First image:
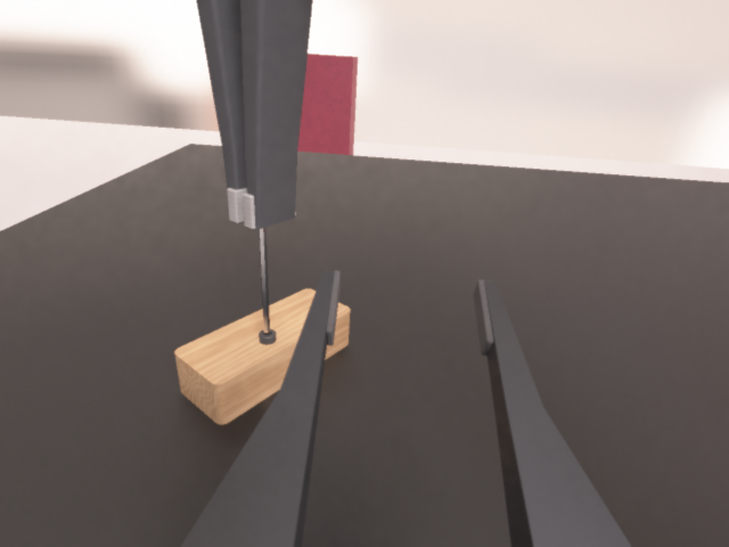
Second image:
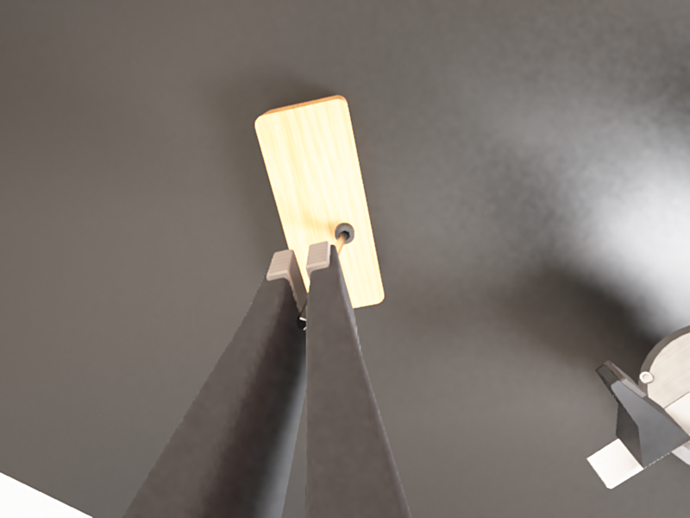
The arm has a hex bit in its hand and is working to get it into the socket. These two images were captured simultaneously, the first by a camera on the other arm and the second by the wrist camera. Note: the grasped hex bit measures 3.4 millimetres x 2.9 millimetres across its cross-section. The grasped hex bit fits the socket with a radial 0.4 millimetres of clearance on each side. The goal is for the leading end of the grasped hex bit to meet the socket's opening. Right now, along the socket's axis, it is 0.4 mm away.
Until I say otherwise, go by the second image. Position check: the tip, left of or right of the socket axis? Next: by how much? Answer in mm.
0.6 mm left

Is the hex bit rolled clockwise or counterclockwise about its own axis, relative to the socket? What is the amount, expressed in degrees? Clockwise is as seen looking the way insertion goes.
Unclear from this view: probably between 23 deg clockwise and 7 deg counterclockwise. I'd look again from closer, or from another side.

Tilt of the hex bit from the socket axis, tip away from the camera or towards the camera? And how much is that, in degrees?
5 deg away

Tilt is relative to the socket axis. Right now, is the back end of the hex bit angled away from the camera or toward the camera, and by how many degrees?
Toward the camera, 5 degrees

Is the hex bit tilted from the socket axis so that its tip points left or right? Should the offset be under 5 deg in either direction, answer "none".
Right
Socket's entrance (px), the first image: (267,332)
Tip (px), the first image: (266,331)
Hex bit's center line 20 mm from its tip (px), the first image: (265,292)
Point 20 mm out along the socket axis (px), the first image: (265,296)
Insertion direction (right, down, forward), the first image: [-0.06, 0.89, 0.45]
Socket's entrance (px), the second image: (344,235)
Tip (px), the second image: (343,235)
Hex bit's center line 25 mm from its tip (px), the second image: (333,256)
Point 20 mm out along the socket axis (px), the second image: (345,255)
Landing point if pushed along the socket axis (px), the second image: (343,235)
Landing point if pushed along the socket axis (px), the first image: (266,332)
